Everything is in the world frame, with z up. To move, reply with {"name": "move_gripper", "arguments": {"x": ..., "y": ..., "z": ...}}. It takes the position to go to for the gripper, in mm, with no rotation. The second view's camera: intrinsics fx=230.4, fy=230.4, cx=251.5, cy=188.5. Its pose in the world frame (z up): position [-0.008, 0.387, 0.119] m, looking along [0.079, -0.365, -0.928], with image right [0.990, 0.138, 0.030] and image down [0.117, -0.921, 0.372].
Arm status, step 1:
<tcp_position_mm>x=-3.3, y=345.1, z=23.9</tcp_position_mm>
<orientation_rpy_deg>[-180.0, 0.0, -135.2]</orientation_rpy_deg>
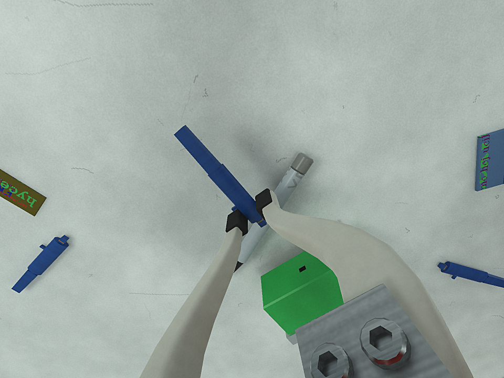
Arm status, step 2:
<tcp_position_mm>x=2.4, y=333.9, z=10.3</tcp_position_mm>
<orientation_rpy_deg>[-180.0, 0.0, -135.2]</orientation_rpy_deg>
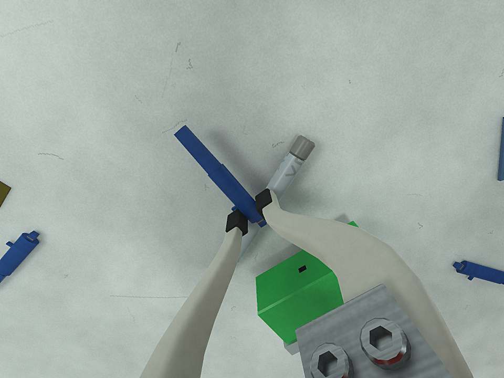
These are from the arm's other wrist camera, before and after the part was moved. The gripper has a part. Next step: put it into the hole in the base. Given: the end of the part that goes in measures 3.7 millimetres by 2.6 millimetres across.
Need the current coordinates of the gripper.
x=2.4, y=333.9, z=10.3
